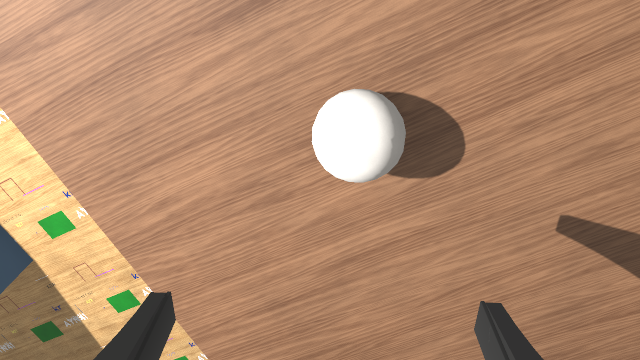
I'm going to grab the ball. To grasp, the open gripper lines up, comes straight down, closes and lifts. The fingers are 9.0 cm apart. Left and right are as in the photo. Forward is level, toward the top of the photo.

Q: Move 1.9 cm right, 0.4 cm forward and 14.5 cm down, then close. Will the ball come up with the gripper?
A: Yes

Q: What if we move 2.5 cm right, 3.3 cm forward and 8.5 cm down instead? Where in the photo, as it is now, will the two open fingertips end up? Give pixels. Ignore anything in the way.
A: (281, 109) and (490, 114)

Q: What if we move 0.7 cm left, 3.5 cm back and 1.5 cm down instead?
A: (182, 349) and (430, 357)

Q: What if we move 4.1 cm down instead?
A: (207, 229) and (446, 236)

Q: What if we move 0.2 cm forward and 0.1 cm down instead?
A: (174, 299) and (476, 308)

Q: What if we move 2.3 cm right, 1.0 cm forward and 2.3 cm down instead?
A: (258, 235) and (532, 243)

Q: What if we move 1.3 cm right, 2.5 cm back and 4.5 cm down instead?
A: (248, 275) and (467, 282)

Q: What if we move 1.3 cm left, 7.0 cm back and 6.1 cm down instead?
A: (208, 326) and (392, 332)
